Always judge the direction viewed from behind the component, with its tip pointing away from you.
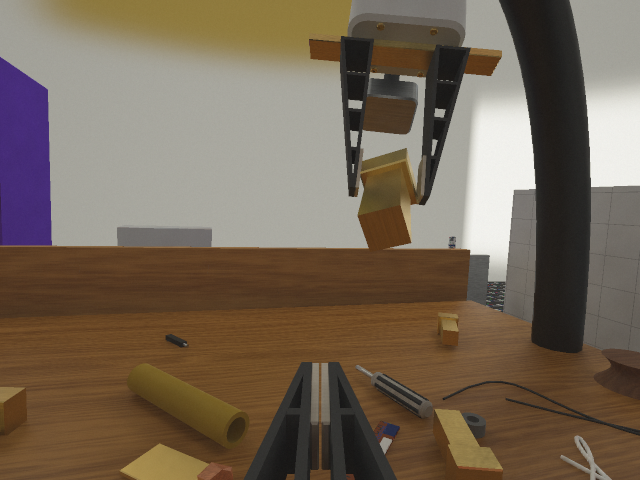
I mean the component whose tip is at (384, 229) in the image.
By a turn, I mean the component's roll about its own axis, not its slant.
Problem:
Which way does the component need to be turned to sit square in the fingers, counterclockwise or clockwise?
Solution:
Counterclockwise
